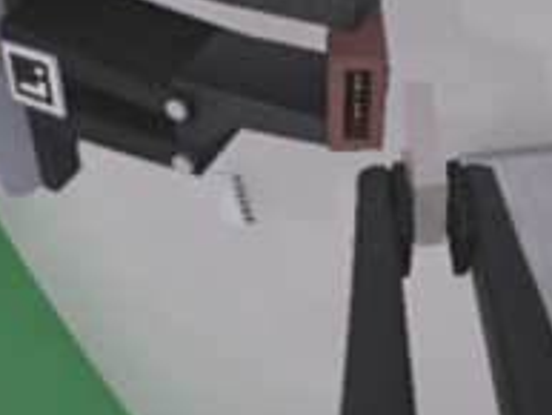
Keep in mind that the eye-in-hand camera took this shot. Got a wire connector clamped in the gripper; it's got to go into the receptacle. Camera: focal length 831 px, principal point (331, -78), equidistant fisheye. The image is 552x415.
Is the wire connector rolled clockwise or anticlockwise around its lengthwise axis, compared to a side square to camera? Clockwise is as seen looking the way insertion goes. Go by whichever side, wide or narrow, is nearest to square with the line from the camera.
Clockwise
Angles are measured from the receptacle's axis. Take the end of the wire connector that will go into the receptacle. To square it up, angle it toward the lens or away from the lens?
Away from the lens
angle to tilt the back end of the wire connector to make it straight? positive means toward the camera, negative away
+11°
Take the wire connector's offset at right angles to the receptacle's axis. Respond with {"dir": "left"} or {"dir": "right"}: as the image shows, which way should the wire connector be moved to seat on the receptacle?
{"dir": "left"}
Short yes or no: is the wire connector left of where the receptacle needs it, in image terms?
No
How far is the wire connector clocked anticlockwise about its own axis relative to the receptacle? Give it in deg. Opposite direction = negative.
5
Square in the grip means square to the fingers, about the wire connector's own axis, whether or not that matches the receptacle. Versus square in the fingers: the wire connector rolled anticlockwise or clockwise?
Anticlockwise
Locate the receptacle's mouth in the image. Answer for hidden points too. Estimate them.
(357, 105)
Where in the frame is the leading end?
(417, 109)
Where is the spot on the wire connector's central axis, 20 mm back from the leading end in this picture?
(428, 200)
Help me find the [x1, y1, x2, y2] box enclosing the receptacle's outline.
[342, 69, 373, 140]
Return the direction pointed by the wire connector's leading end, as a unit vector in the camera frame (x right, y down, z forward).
[-0.01, -0.56, 0.83]
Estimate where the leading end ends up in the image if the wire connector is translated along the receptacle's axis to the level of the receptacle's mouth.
(416, 104)
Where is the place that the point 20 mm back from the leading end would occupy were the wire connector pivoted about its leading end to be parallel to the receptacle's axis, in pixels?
(430, 184)
